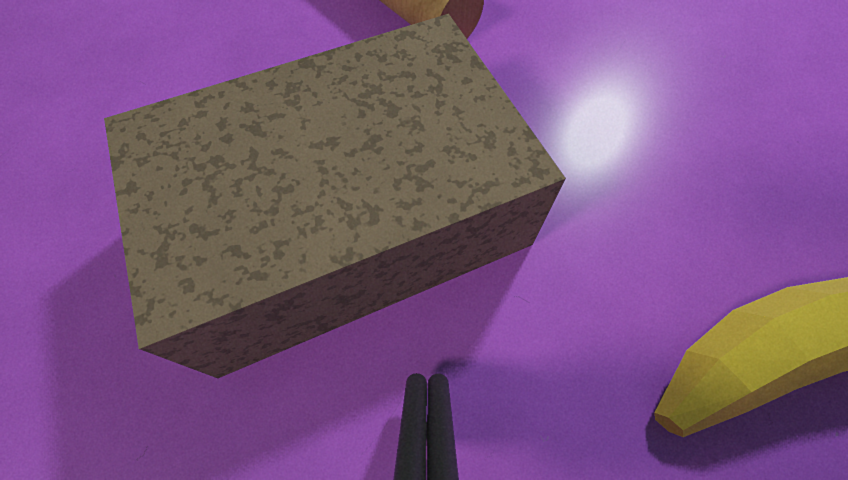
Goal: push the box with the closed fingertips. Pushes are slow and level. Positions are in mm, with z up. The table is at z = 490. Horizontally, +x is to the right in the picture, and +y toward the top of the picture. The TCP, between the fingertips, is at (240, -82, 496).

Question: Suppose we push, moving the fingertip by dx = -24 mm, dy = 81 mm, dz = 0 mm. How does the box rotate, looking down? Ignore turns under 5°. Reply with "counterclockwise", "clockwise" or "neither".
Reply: counterclockwise

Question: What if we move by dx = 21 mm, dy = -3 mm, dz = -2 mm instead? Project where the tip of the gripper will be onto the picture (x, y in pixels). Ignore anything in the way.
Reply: (489, 414)
